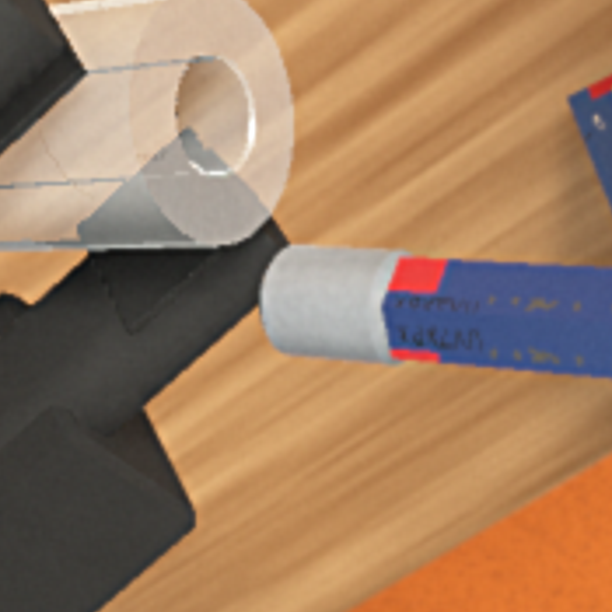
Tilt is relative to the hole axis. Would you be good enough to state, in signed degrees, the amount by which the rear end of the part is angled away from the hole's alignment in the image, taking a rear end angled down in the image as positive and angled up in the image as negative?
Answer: +4°
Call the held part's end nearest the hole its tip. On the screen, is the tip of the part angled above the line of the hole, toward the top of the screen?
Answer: Yes
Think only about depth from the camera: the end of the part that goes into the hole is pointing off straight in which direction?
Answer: Toward the camera
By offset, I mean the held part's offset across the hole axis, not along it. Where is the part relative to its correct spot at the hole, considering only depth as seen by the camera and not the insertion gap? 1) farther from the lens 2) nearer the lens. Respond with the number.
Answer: 2
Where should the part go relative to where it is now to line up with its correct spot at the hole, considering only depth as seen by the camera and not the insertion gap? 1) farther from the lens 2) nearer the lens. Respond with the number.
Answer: 1
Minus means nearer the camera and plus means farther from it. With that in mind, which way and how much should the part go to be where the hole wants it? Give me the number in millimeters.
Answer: +6.2 mm
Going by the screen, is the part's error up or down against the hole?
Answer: The error is down on the screen.
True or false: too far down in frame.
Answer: True
